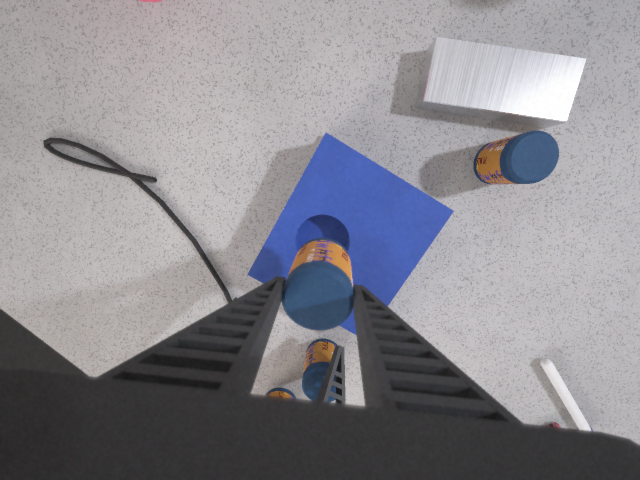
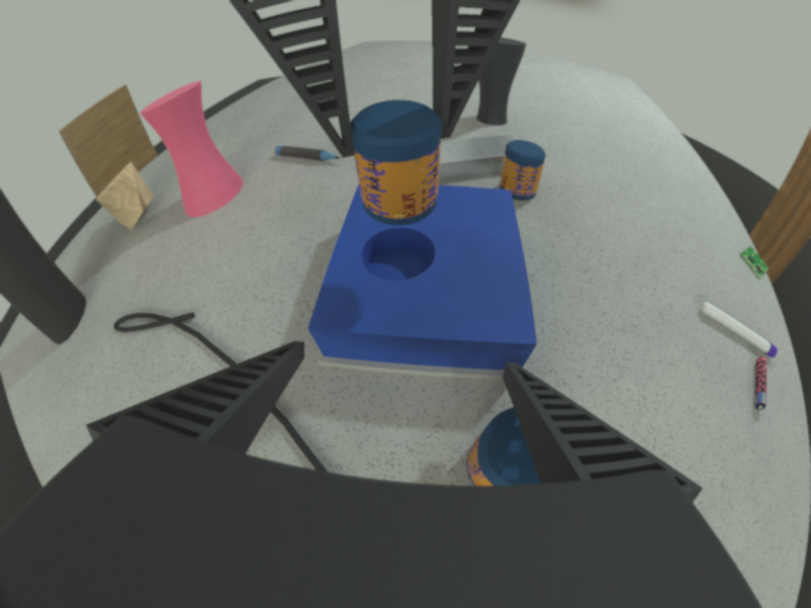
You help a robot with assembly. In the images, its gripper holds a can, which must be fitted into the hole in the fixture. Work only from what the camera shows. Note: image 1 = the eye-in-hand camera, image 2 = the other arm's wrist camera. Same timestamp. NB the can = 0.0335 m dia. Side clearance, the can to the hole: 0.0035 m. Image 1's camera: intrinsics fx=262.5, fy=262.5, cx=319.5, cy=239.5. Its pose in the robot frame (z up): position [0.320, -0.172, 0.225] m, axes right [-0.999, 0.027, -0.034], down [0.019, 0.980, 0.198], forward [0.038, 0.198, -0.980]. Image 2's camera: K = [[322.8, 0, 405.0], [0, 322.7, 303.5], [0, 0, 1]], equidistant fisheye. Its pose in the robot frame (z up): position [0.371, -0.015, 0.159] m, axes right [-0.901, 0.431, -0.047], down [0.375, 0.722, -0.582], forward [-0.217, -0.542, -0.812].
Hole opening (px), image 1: [322, 241]
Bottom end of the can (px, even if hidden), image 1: [323, 262]
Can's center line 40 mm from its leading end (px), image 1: [317, 298]
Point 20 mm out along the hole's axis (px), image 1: [321, 247]
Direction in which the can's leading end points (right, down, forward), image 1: [0.07, -0.33, 0.94]
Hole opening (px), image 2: [398, 252]
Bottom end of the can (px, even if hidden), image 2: [399, 201]
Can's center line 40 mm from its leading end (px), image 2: [395, 125]
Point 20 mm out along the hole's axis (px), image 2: [395, 223]
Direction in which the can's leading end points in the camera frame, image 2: [0.03, 0.46, 0.89]
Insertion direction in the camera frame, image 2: [0.05, 0.58, 0.81]
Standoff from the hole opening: 37.1 mm
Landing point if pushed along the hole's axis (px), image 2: [404, 257]
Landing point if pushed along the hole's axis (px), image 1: [324, 248]

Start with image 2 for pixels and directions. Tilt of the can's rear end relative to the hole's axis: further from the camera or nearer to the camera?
Nearer

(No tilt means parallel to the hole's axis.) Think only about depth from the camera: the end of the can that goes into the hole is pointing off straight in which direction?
Away from the camera

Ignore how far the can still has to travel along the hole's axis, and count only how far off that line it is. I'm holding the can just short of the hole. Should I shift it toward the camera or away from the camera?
I should shift it away from the camera.

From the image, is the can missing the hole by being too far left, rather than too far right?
No

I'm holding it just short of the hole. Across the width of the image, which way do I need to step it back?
To the left.

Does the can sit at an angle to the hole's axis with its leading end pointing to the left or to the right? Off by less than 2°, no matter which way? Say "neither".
neither

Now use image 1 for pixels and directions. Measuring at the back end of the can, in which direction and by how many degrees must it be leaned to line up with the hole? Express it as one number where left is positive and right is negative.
-2°
